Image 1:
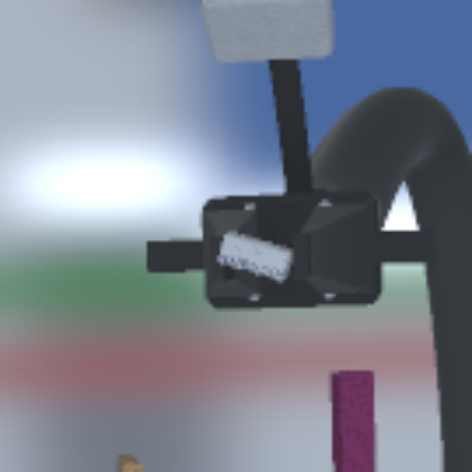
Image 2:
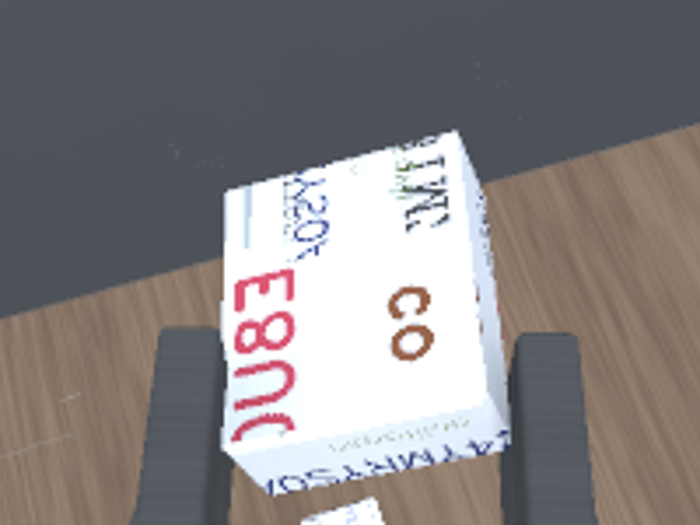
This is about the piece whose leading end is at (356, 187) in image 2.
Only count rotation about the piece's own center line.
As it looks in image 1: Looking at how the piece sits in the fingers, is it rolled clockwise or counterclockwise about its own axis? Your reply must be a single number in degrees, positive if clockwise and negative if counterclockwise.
+20
